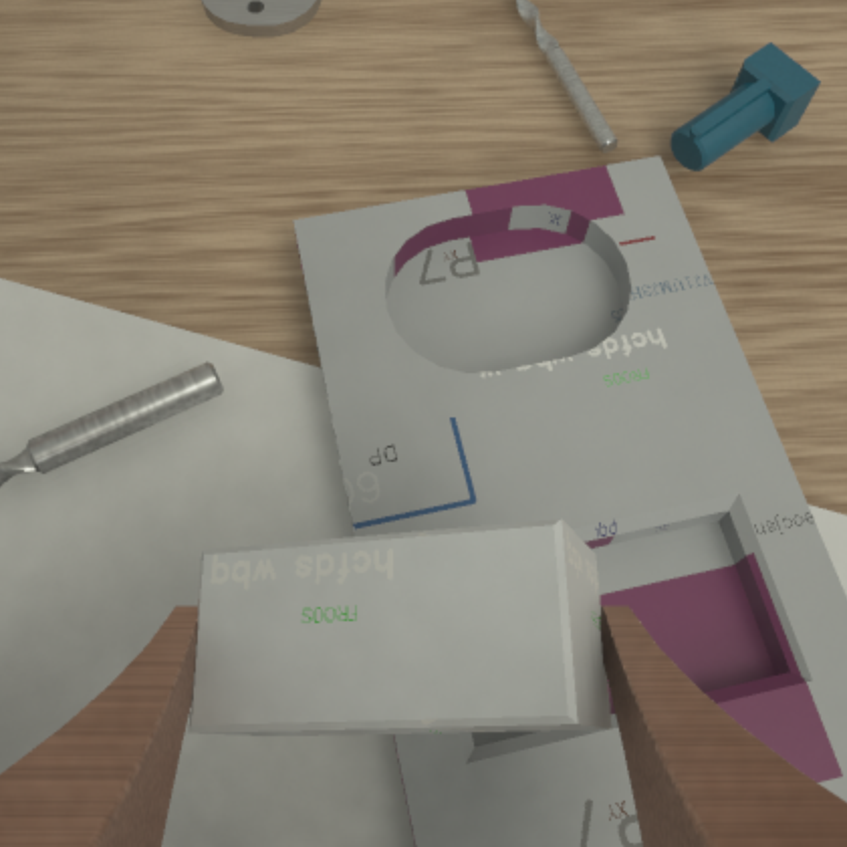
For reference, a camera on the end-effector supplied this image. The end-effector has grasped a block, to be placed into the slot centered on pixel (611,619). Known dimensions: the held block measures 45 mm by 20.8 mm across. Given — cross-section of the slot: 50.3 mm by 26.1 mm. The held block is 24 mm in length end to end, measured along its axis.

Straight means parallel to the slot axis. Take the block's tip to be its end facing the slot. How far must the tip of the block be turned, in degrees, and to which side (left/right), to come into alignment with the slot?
20.1 degrees, left
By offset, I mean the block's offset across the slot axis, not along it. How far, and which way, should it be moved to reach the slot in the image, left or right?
28.5 mm right
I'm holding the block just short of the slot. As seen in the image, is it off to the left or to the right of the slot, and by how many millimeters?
To the left, 28.5 mm
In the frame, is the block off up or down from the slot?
down
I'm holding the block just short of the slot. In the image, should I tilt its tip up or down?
Down
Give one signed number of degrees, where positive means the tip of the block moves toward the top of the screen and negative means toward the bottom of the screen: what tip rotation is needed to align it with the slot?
-3.8
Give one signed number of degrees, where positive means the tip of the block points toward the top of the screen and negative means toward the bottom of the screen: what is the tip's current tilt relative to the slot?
3.8
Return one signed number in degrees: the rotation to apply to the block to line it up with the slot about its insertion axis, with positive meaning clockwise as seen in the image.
-12.2
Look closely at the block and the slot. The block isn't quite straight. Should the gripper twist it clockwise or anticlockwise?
anticlockwise
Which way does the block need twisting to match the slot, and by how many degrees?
Counterclockwise, 12.2°
